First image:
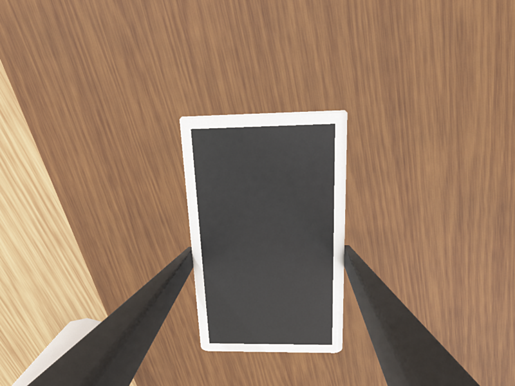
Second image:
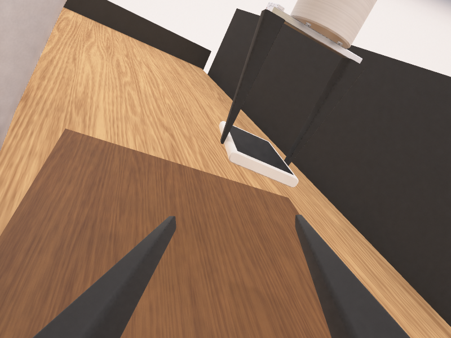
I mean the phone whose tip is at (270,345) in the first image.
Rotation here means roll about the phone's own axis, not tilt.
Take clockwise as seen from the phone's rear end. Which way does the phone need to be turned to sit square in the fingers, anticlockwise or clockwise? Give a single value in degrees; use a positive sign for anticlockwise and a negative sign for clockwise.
0

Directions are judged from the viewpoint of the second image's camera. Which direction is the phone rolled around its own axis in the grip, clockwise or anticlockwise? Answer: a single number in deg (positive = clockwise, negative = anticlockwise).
0
